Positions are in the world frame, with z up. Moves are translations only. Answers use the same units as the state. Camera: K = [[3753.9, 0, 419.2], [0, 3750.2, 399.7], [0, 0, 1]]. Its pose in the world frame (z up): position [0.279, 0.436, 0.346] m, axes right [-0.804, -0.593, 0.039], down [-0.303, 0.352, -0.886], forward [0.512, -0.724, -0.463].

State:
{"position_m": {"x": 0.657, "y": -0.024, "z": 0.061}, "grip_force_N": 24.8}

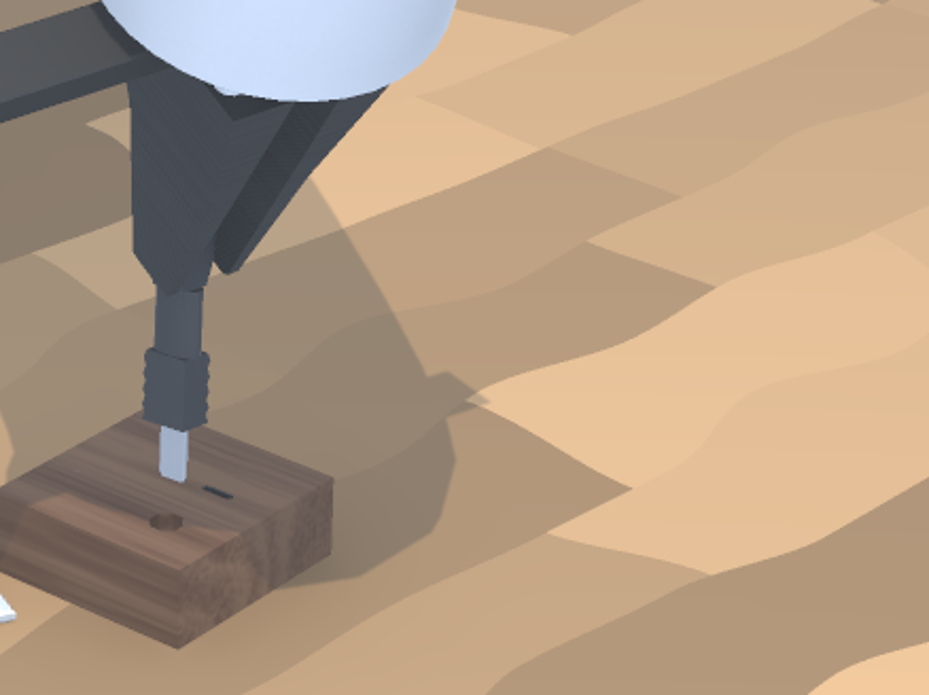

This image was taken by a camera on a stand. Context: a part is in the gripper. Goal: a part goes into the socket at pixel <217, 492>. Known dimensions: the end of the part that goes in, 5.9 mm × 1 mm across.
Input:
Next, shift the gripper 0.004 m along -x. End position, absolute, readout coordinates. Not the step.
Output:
{"x": 0.653, "y": -0.024, "z": 0.061}
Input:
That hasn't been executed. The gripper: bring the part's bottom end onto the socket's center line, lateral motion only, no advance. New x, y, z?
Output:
{"x": 0.654, "y": -0.033, "z": 0.061}
